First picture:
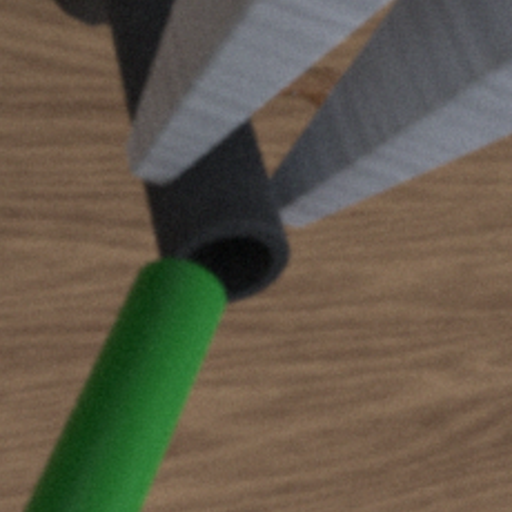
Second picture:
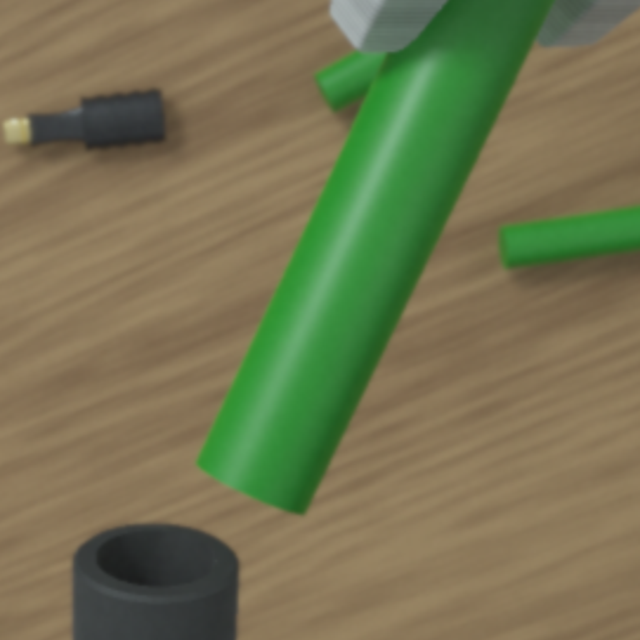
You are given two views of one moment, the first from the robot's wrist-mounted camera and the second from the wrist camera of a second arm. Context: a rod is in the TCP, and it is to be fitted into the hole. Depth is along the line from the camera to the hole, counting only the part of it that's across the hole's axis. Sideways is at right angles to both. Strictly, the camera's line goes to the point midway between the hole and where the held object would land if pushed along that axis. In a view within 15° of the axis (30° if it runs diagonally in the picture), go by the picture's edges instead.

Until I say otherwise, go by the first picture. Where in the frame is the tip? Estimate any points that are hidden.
(179, 292)
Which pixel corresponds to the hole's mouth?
(226, 267)
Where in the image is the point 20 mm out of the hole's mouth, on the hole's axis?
(264, 412)
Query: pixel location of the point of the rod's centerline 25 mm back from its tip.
(99, 473)
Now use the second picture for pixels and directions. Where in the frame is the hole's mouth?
(155, 557)
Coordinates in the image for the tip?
(250, 487)
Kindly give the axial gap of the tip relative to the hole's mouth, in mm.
6.3 mm
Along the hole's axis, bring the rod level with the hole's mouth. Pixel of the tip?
(246, 556)
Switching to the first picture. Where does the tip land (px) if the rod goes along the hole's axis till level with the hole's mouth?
(170, 249)
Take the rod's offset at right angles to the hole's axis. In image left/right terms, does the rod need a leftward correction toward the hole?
No
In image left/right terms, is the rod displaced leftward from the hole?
Yes
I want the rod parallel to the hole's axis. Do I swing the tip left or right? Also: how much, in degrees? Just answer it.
left, 26°
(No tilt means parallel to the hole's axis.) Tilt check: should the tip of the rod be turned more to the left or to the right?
left
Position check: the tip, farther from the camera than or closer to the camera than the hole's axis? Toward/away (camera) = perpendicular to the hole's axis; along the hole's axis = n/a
closer
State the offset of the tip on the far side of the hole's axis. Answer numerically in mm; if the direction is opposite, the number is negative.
-5.3
